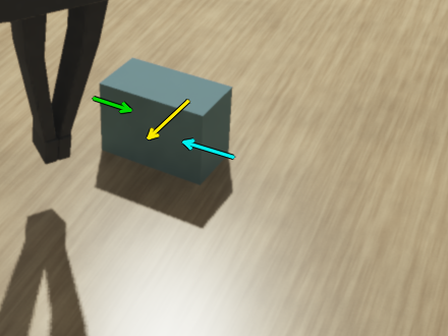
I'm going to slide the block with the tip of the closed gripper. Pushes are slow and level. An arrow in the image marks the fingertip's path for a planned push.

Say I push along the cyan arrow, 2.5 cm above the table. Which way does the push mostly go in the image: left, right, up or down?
left

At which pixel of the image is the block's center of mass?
(165, 119)

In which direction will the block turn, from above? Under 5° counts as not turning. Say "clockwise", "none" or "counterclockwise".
clockwise
